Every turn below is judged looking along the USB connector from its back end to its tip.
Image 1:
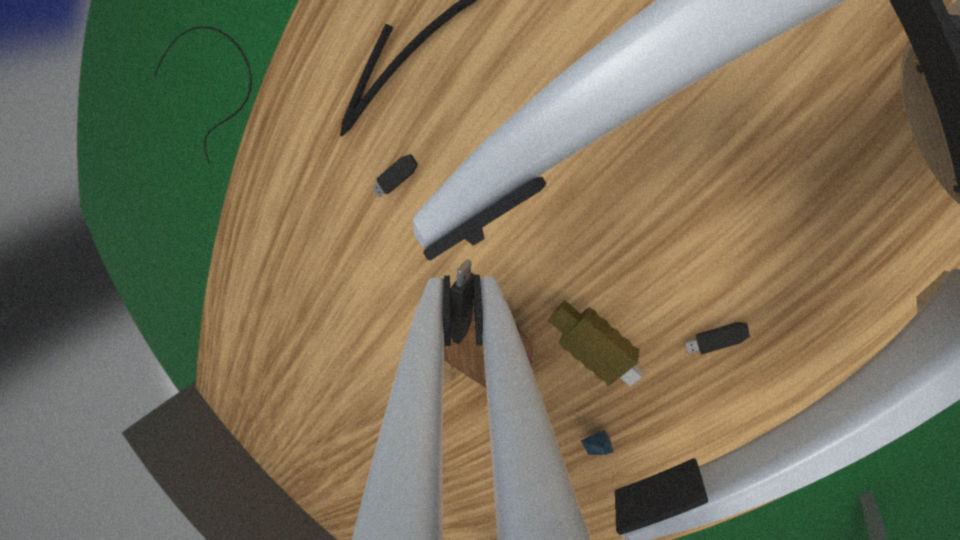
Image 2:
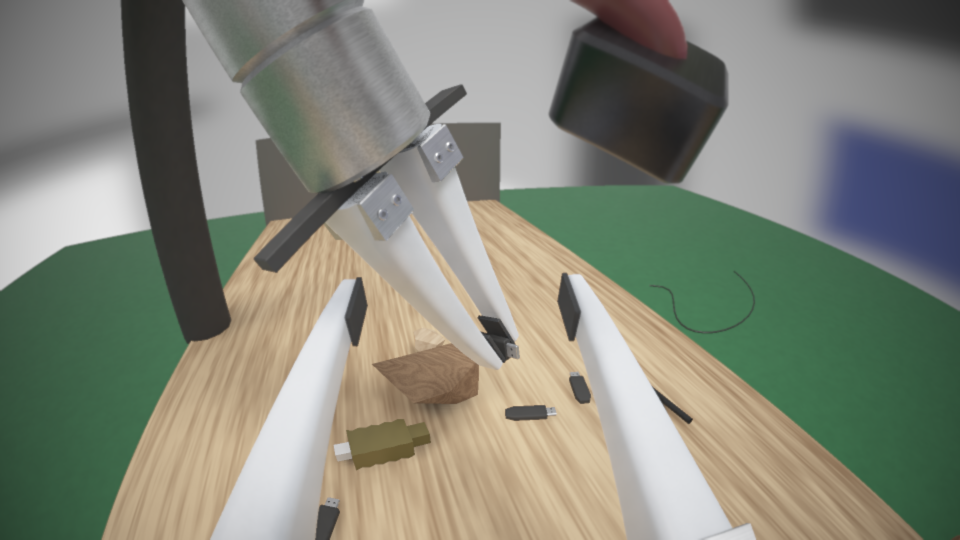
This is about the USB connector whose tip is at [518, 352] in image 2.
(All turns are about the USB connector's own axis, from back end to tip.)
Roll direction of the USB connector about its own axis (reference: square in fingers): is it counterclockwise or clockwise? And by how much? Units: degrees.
28° counterclockwise
